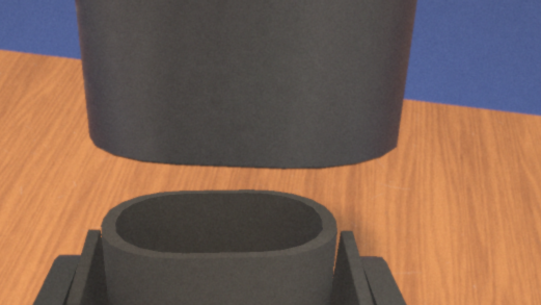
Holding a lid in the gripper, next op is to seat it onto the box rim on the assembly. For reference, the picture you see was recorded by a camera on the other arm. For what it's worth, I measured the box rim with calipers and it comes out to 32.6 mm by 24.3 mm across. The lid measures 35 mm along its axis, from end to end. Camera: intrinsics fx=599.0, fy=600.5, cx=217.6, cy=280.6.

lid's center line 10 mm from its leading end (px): (244, 47)
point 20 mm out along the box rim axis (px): (218, 69)
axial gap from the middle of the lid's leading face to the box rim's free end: 13.0 mm
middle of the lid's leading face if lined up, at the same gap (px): (218, 126)
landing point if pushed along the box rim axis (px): (241, 228)
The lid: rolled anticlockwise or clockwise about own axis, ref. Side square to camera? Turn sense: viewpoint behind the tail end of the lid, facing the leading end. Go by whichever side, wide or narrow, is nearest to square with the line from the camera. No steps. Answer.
clockwise
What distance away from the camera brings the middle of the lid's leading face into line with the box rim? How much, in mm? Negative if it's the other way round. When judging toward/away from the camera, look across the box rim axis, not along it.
3.0
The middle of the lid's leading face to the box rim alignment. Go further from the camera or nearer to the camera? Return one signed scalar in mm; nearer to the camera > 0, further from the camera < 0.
-3.0
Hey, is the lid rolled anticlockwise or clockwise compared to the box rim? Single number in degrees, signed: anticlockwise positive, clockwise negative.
-10
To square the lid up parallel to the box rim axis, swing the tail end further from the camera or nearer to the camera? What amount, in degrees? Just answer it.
0 degrees
